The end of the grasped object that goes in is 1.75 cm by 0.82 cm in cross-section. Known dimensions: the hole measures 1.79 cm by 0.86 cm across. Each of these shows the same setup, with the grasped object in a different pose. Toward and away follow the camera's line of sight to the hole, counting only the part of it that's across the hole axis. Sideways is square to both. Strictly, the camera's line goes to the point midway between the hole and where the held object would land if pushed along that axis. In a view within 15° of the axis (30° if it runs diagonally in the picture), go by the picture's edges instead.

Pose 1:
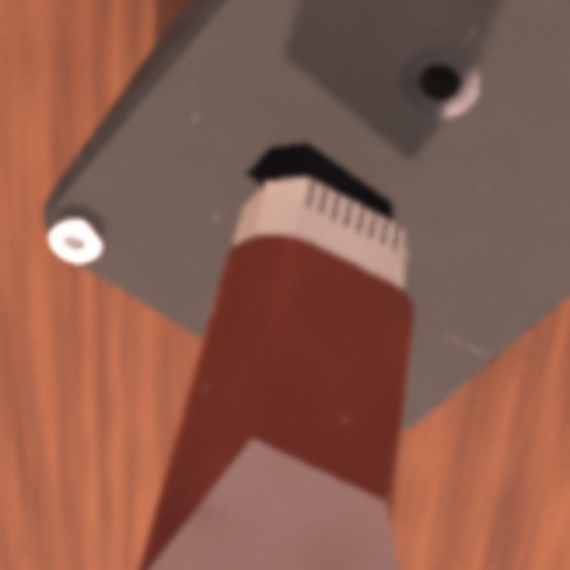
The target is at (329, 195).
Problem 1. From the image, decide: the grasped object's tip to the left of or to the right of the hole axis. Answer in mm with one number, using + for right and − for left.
1.6
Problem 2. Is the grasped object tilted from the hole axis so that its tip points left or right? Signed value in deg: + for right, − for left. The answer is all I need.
-4.5

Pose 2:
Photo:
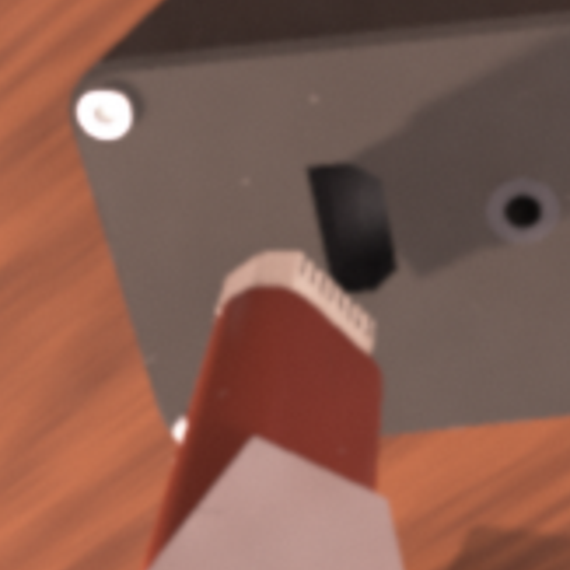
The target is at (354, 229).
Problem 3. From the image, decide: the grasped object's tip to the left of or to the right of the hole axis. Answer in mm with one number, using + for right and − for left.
-2.2
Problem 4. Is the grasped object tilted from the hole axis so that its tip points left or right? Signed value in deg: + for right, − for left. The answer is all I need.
-4.9

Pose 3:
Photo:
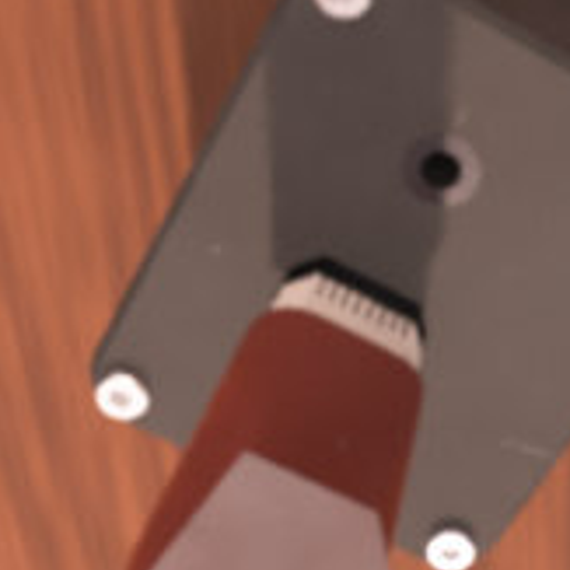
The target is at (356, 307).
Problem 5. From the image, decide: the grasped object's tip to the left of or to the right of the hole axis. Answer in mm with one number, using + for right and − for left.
0.0
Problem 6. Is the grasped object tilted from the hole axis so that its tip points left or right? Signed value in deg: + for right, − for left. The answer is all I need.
0.0

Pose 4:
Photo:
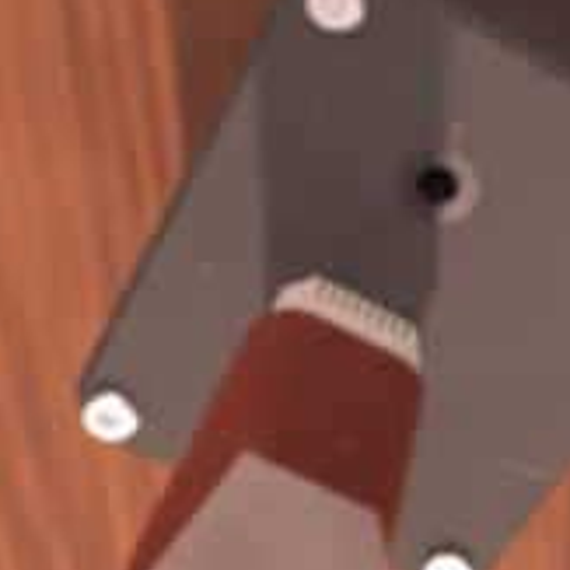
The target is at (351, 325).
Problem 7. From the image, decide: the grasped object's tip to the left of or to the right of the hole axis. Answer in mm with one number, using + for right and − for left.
0.0
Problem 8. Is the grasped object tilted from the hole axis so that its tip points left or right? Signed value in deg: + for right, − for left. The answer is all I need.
0.1

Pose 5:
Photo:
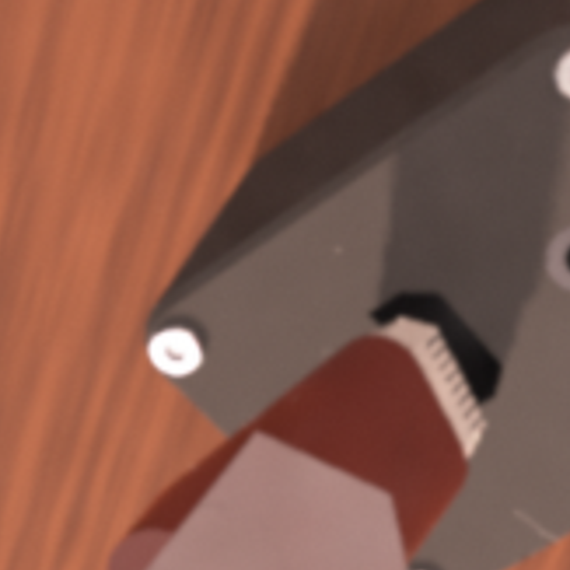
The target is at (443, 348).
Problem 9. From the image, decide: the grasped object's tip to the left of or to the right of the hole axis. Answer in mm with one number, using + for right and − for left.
-0.5
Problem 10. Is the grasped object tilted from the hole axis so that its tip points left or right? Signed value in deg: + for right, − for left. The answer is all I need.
16.4

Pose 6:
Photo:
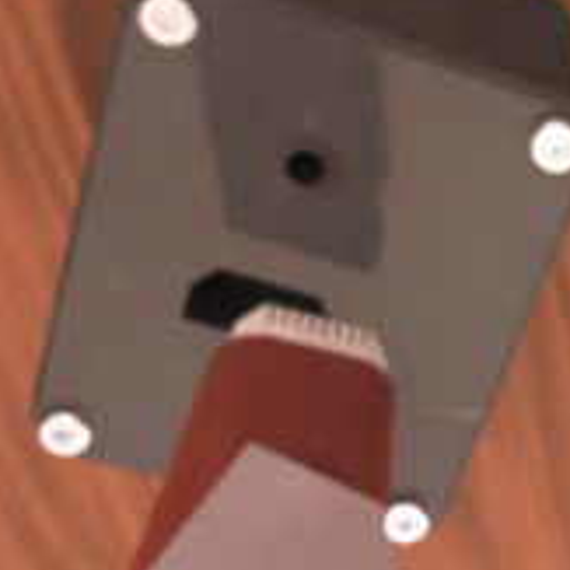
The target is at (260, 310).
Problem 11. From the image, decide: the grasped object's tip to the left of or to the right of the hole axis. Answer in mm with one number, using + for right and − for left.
6.9
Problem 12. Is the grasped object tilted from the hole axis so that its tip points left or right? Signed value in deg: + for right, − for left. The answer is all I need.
-2.1

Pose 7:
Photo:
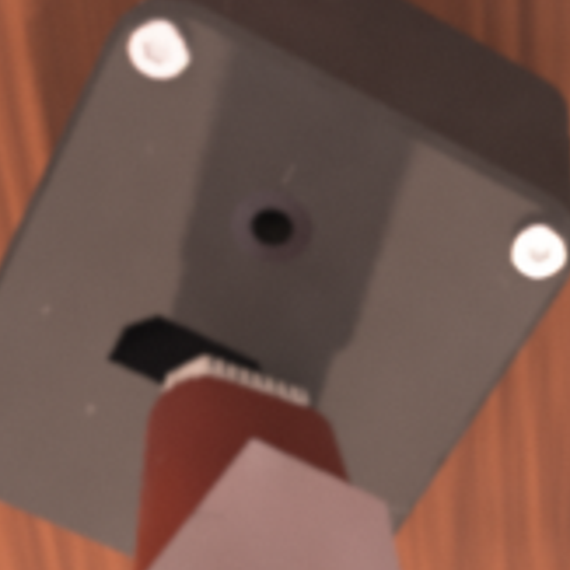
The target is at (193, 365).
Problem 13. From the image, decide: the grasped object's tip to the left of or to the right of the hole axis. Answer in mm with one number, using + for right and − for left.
6.7
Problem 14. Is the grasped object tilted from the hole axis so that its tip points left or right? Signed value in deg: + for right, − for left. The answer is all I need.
-9.9
